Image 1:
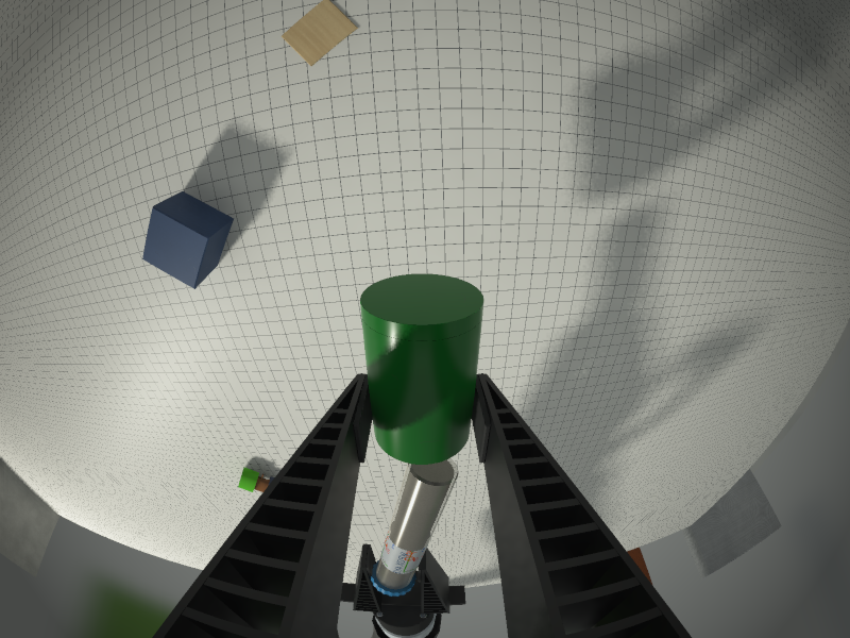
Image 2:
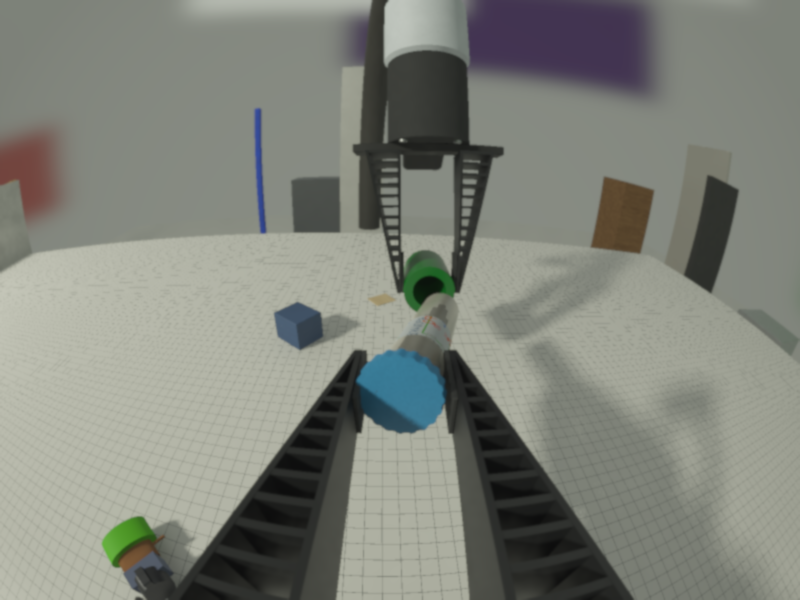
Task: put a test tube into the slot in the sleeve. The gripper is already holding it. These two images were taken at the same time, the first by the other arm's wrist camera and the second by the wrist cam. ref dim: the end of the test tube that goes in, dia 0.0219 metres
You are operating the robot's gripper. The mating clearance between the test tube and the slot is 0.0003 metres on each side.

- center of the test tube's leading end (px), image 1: [434, 465]
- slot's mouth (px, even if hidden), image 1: [422, 428]
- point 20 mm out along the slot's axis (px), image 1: [422, 462]
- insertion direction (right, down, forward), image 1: [0.00, -0.88, -0.47]
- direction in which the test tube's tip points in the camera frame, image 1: [0.22, -0.92, -0.33]
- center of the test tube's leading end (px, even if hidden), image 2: [440, 310]
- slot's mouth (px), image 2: [429, 291]
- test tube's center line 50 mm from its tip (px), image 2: [427, 337]
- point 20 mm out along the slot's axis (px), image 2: [431, 302]
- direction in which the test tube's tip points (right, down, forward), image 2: [0.24, -0.22, 0.95]
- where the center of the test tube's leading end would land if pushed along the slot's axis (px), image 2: [436, 295]
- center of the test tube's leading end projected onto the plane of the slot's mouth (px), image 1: [435, 422]

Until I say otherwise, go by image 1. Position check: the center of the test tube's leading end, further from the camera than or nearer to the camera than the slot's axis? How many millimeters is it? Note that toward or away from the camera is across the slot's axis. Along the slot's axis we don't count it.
further, 3.0 mm

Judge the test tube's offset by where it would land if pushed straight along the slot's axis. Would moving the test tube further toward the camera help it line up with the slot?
Yes

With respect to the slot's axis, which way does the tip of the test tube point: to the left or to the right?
right

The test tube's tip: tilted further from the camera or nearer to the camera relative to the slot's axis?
further
